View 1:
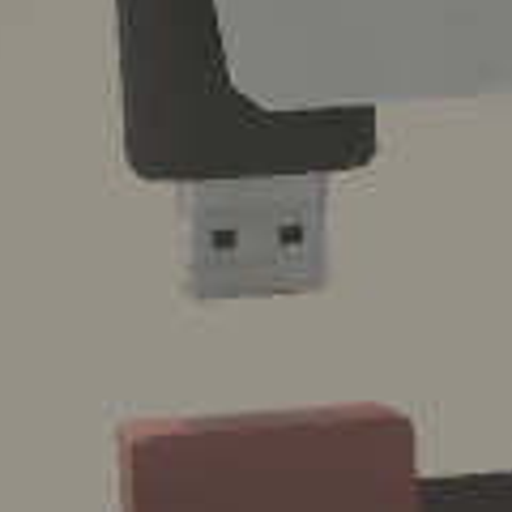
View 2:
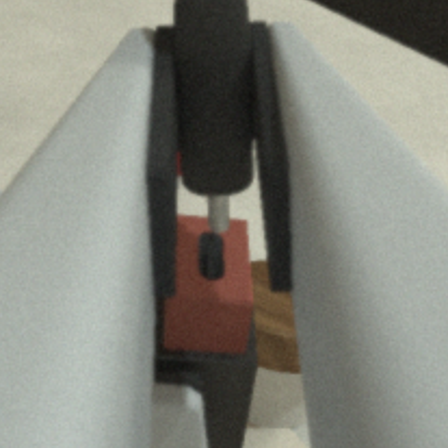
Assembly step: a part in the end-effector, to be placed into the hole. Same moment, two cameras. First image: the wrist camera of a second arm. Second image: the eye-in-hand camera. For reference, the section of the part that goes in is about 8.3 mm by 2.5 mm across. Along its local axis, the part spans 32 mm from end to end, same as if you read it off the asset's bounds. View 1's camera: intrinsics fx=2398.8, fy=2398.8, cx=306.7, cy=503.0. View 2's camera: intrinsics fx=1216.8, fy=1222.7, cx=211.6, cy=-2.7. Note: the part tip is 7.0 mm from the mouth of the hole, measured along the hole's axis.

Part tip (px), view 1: [257, 292]
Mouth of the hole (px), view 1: [260, 418]
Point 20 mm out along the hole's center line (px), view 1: [236, 52]
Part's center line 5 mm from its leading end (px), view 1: [252, 202]
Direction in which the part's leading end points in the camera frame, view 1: [0.04, 0.96, 0.29]
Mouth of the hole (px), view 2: [211, 255]
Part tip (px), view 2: [218, 211]
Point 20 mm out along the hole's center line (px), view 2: [232, 118]
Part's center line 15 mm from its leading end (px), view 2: [214, 104]
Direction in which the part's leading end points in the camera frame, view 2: [0.03, 0.88, 0.48]
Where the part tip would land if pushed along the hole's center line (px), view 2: [211, 256]
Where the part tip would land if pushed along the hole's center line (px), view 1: [265, 417]

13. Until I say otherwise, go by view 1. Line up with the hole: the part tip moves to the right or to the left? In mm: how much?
0.3 mm left

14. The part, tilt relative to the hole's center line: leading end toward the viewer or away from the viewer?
Away

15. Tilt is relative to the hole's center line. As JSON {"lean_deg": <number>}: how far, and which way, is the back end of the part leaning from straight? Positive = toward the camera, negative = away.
{"lean_deg": 9}

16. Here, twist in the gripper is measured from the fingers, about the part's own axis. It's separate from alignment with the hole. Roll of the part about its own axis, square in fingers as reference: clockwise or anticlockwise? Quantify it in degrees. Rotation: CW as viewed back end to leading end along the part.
0°

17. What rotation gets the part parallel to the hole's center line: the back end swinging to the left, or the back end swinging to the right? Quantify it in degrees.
1° left
